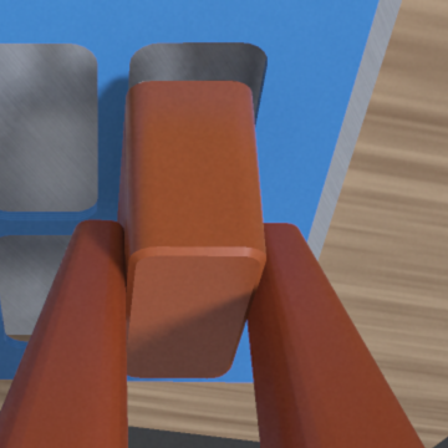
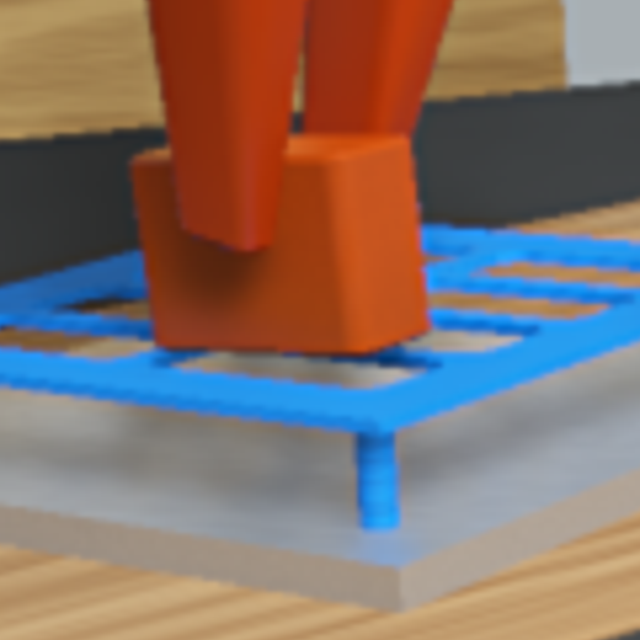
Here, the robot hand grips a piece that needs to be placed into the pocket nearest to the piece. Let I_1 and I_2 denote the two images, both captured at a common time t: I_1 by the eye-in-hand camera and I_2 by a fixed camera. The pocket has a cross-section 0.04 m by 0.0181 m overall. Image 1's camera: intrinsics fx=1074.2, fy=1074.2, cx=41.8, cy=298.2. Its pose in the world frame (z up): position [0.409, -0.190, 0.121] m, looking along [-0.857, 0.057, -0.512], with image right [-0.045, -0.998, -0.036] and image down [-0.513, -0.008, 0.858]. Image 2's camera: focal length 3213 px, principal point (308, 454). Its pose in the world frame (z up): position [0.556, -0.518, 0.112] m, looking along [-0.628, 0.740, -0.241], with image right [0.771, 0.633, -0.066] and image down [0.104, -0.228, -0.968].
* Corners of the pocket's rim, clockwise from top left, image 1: (130, 42), (271, 42), (237, 221), (123, 221)
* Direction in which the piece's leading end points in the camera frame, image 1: [0.02, -0.89, 0.46]

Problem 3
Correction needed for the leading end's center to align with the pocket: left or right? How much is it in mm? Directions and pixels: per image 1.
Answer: Right, 2 mm

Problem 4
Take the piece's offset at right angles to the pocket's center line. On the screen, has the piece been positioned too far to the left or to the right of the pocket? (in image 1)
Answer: It has been positioned too far to the left.
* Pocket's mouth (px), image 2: (293, 362)
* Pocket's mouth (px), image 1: (189, 141)

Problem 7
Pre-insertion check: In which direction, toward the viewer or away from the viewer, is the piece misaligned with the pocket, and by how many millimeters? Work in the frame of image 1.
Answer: Away from the viewer, 1 mm
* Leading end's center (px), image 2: (291, 341)

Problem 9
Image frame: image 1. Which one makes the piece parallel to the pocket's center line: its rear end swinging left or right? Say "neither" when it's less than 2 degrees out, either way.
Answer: neither

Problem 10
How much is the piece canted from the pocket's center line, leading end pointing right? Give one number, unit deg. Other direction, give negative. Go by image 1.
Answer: 0
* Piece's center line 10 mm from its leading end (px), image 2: (281, 267)
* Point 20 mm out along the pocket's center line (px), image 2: (283, 213)
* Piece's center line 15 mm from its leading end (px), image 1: (182, 251)
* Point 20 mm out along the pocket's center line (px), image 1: (194, 257)
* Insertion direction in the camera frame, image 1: [0.04, -0.86, 0.51]
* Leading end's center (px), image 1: (178, 161)

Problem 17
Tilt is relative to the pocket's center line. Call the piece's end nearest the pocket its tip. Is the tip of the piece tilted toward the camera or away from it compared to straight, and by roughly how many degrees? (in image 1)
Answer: Toward the camera, 4°
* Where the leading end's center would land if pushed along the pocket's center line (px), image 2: (292, 359)
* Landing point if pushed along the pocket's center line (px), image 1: (177, 148)

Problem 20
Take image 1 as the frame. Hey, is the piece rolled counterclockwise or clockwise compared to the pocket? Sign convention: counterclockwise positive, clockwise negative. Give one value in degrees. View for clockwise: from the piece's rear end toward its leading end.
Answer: -1
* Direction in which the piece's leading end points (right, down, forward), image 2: [0.12, 0.97, 0.21]

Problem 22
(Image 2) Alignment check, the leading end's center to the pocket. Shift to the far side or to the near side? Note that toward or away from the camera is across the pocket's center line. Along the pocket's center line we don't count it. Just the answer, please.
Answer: Near side

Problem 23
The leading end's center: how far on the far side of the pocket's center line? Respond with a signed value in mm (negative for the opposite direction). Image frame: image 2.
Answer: +2
